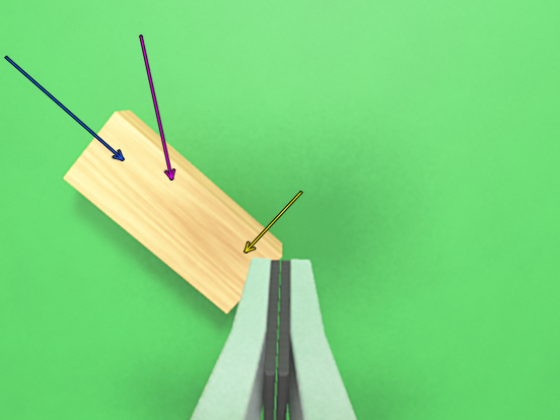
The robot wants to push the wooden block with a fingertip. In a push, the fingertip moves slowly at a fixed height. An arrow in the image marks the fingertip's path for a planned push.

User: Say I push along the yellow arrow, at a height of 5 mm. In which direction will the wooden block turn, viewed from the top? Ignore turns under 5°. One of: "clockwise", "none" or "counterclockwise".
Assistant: clockwise
